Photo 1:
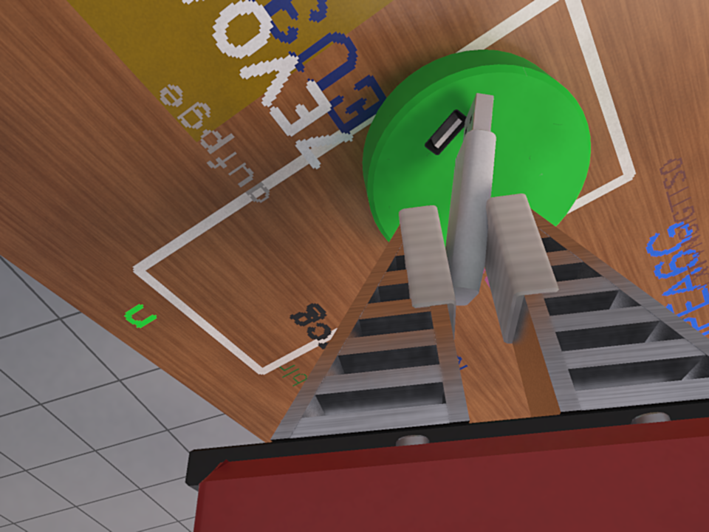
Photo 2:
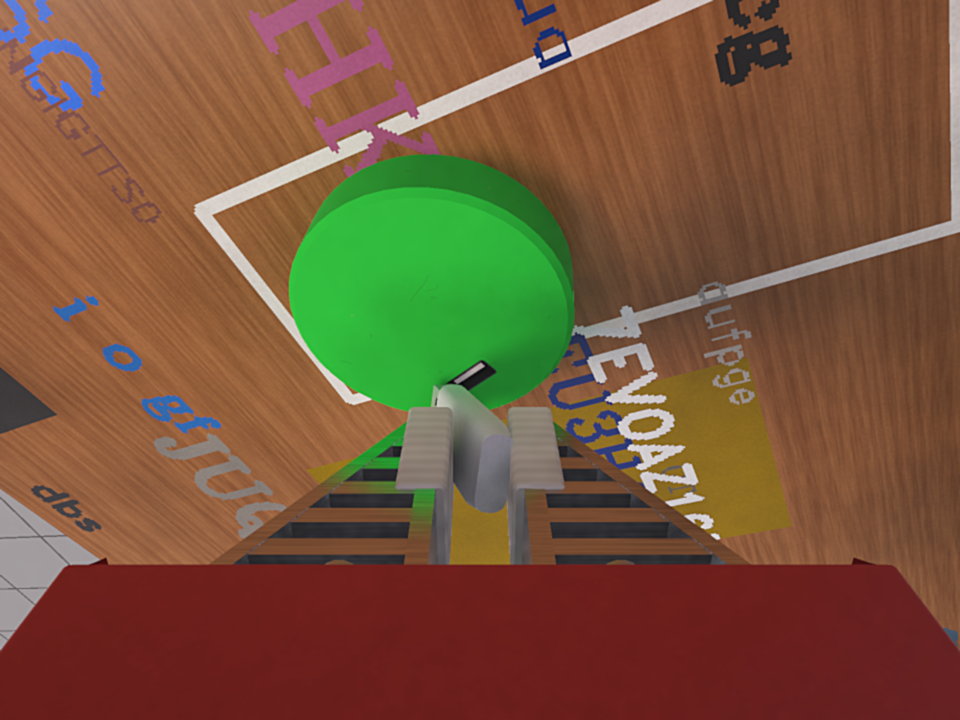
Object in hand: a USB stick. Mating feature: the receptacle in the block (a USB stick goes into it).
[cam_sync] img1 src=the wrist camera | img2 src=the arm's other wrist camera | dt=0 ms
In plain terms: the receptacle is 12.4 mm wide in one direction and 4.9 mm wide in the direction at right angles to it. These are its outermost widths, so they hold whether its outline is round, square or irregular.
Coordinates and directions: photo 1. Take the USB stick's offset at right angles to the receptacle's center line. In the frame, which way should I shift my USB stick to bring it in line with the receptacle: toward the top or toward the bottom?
bottom
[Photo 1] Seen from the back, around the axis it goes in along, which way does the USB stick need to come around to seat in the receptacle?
Clockwise
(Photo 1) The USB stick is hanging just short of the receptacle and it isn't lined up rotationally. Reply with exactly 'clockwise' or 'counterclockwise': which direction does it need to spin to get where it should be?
clockwise
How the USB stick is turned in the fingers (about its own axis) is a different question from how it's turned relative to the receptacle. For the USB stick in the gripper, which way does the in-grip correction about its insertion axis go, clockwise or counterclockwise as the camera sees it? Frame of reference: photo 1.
counterclockwise
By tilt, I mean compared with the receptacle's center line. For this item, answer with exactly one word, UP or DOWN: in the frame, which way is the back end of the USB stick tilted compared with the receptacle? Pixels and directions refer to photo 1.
DOWN
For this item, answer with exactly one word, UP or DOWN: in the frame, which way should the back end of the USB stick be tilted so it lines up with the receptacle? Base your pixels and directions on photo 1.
UP
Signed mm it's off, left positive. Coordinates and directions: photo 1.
-7 mm
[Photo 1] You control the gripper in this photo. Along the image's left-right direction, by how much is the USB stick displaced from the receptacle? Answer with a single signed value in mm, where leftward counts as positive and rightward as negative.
-7 mm
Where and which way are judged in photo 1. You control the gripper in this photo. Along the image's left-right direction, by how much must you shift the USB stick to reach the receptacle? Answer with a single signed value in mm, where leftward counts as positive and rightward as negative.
+7 mm
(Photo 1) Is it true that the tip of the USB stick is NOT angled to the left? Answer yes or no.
yes
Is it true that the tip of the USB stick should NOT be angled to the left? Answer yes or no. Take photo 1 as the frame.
no
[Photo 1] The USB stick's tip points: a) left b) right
b
